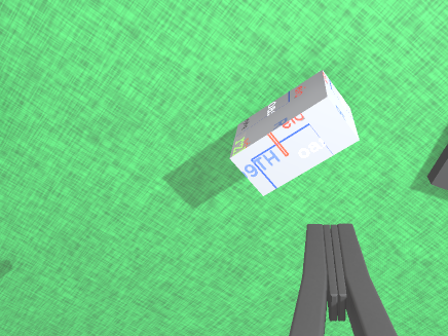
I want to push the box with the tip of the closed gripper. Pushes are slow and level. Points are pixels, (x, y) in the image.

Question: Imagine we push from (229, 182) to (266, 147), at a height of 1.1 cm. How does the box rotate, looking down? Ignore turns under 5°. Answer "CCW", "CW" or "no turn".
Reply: no turn
